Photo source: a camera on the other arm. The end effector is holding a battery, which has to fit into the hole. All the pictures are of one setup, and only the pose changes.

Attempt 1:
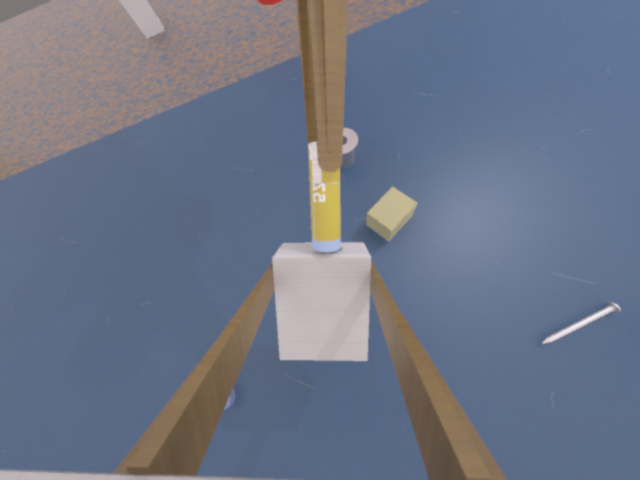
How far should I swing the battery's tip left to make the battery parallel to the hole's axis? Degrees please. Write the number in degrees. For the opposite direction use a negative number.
1

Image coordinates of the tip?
(326, 248)

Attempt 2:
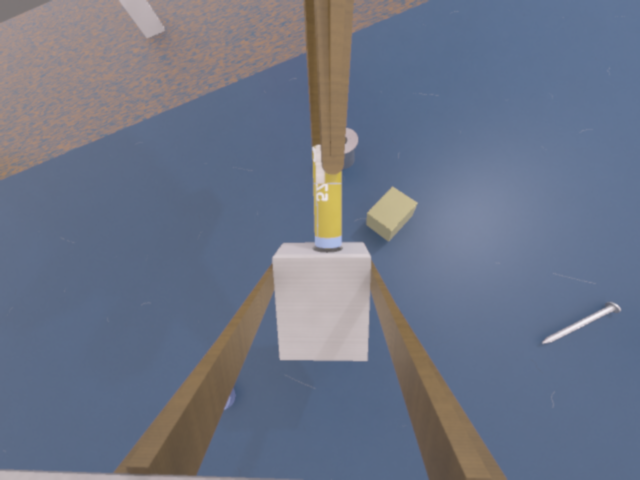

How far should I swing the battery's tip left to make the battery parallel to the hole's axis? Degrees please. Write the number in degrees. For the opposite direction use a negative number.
0

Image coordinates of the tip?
(328, 244)

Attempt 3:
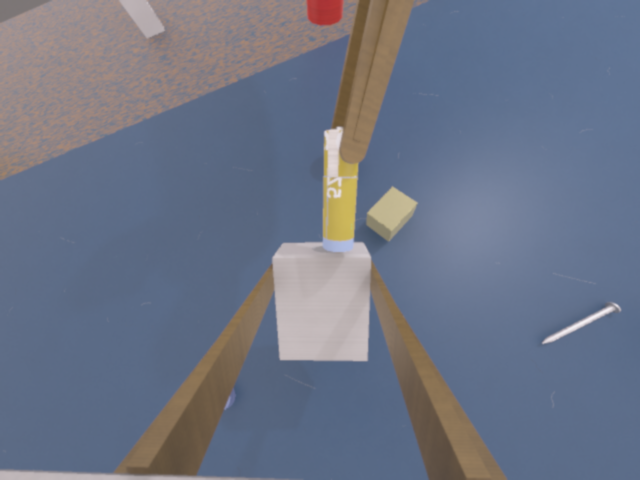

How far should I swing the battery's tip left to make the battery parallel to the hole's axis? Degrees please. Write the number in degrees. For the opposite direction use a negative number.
-2

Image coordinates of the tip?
(337, 247)

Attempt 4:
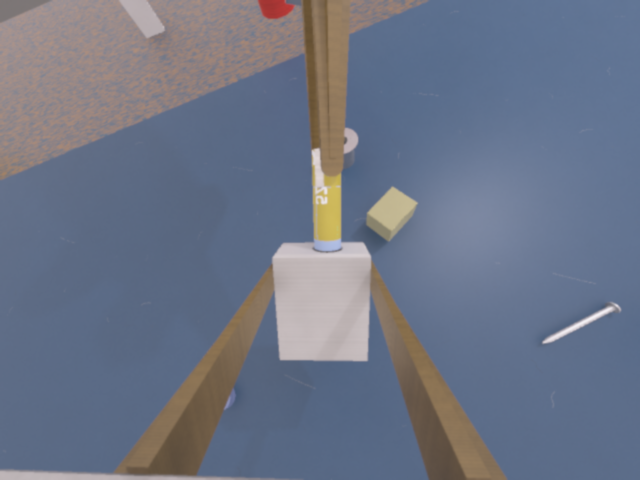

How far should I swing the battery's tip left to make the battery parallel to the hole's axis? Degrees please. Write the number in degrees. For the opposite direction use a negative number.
0

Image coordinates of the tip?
(327, 247)

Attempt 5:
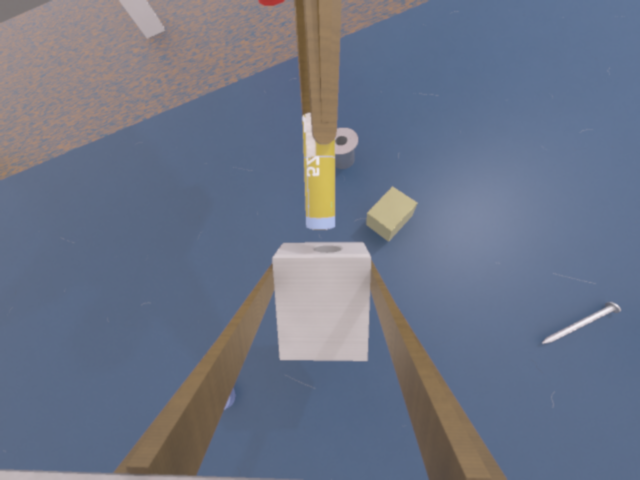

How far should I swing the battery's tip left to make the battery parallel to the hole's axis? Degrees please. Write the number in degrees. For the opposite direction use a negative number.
0

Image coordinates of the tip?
(320, 226)

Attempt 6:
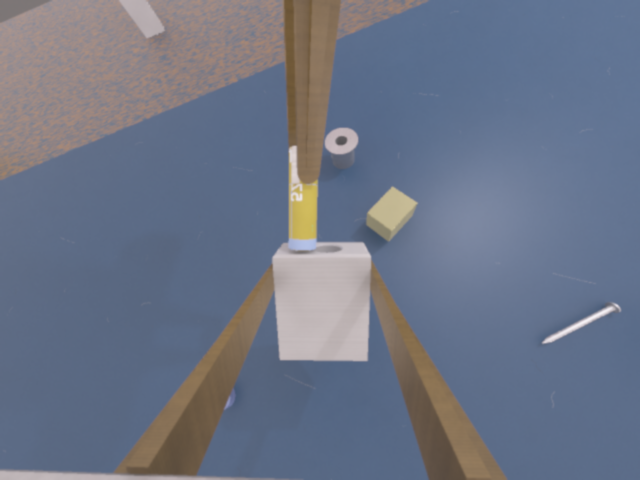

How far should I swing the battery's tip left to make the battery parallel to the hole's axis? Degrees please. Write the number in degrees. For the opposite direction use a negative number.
-3

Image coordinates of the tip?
(302, 248)

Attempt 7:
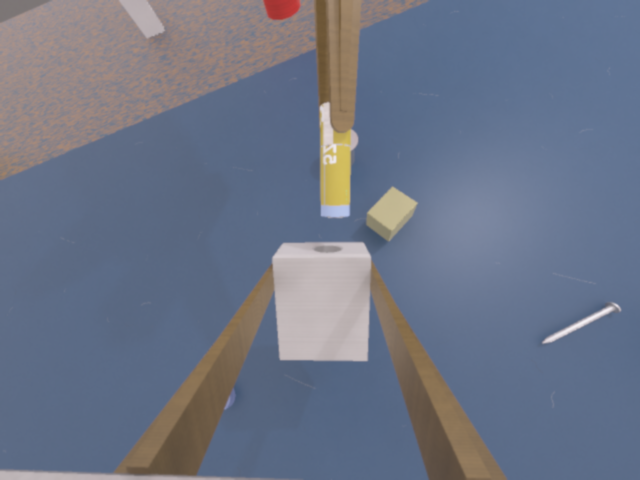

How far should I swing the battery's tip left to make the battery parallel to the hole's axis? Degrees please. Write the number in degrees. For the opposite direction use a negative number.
-1

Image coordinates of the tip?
(335, 216)

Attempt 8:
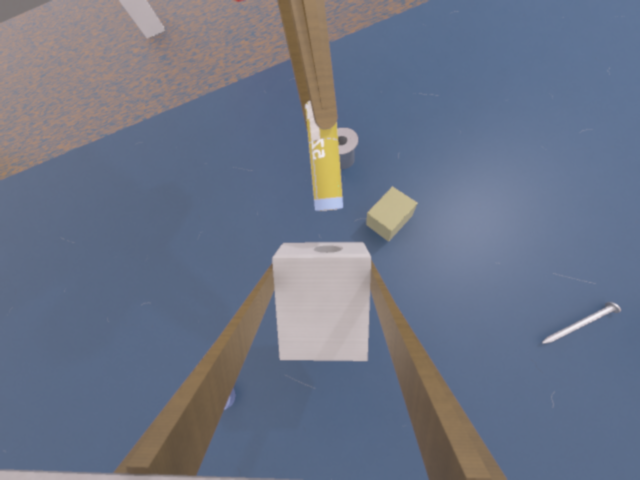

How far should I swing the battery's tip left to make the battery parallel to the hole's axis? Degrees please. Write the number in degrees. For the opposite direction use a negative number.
4

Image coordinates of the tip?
(329, 209)
